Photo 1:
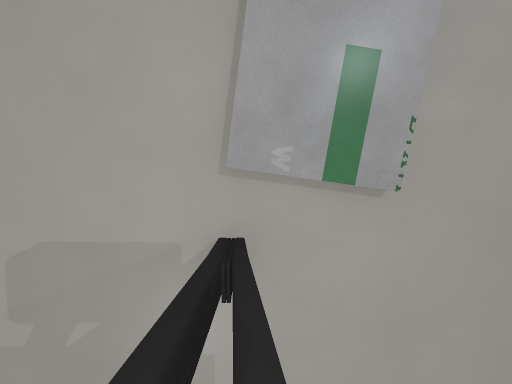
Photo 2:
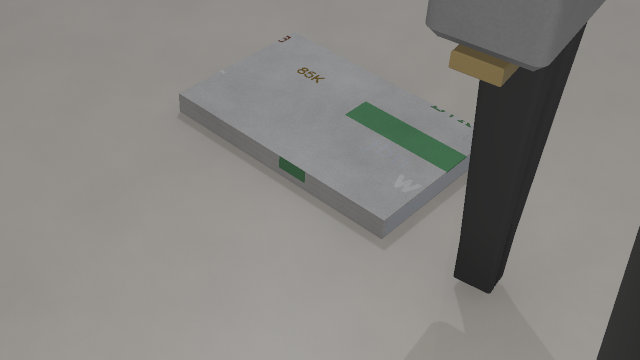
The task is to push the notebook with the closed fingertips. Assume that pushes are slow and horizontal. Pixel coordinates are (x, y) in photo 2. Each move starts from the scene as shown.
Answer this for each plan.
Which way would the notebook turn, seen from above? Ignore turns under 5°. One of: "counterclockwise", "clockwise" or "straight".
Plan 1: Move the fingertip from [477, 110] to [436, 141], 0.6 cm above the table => clockwise
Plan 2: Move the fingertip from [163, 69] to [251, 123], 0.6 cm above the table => counterclockwise
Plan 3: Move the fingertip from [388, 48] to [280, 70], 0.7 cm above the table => counterclockwise
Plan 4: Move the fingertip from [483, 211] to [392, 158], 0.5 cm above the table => straight
